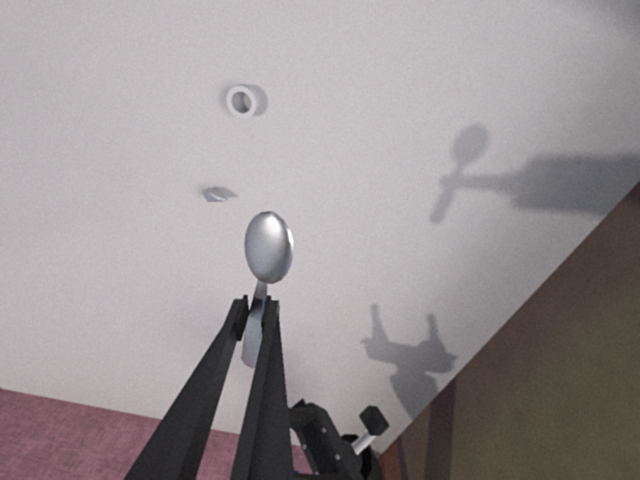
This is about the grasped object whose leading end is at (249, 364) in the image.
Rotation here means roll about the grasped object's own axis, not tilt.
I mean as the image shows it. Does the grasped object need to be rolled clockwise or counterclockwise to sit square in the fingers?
Counterclockwise
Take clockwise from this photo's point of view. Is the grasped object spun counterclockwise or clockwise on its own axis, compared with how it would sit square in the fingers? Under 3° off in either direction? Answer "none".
Clockwise
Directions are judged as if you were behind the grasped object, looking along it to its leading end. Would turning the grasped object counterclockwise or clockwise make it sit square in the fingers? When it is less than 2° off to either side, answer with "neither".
Counterclockwise
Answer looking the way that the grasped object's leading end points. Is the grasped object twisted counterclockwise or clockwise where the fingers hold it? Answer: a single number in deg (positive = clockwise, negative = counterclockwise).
24
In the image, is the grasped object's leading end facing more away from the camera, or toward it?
Away
